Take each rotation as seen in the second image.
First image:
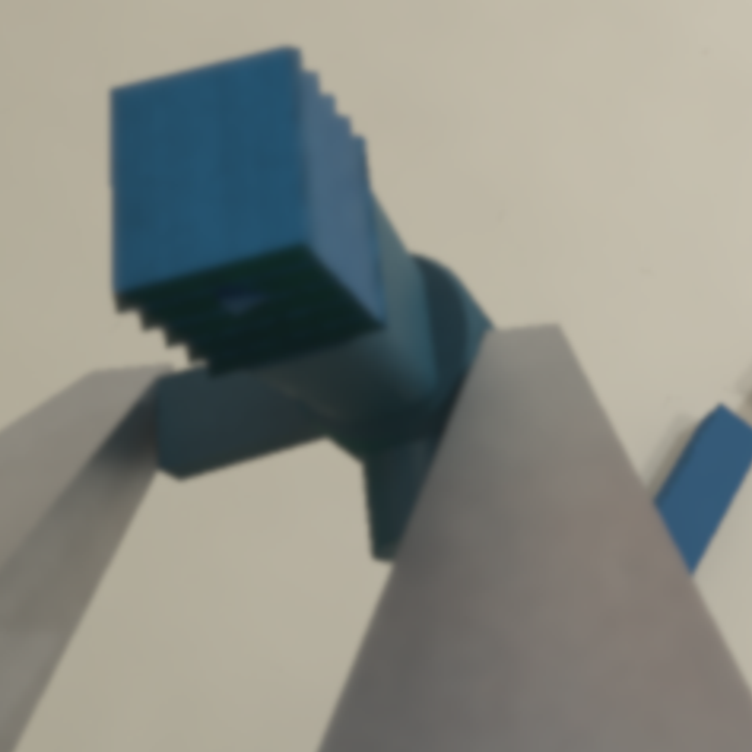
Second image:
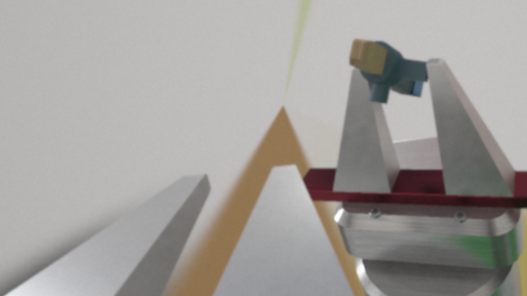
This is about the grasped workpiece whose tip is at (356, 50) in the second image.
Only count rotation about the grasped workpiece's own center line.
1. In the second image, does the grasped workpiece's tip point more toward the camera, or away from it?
Toward
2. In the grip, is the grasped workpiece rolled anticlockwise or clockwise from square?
Clockwise
